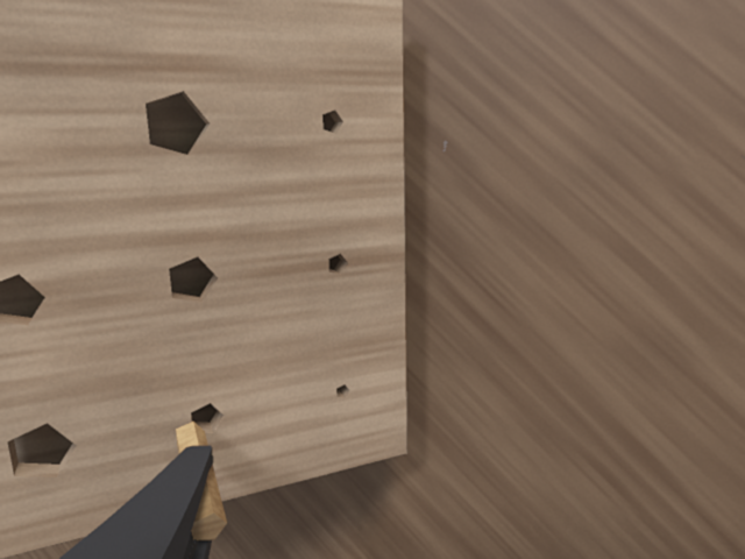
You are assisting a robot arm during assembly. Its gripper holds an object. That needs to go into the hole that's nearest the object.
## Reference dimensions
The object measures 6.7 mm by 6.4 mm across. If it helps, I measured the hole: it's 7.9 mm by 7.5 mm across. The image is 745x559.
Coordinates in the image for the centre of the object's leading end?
(189,434)

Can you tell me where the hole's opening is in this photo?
(206,419)

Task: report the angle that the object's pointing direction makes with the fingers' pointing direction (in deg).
25

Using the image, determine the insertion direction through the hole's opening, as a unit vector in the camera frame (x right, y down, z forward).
[-0.39, -0.21, 0.90]

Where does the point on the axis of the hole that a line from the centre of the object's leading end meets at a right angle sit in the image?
(207,424)

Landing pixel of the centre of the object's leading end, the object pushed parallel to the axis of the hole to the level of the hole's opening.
(188,428)

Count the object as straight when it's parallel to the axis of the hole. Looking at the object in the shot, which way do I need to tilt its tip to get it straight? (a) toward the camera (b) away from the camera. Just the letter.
b

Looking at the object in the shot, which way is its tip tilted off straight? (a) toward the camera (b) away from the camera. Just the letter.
a

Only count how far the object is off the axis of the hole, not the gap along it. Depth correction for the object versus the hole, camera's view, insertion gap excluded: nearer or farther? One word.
nearer

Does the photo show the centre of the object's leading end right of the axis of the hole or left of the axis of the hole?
left
